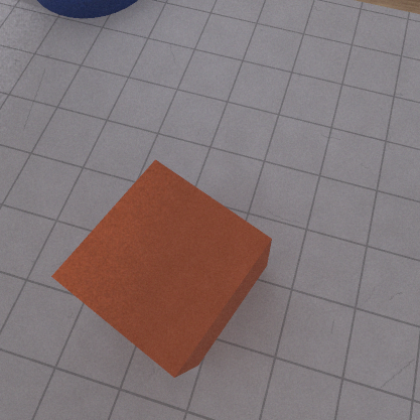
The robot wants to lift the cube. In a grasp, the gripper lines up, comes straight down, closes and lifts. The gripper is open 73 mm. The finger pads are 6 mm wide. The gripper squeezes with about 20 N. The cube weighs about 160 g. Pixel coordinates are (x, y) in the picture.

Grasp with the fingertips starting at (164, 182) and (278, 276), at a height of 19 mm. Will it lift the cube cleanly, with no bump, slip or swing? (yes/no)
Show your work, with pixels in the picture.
Way in: clear.
The fingers overlap it by 38 mm from their tips.
Width at the pads: 56 mm
Once gripped, the pads press on it head-on.
Weight: about 160 g
Center of mass: (178, 270), 28 mm horizontally from the middle of where it's gripped
The pads can hold that.
Answer: yes
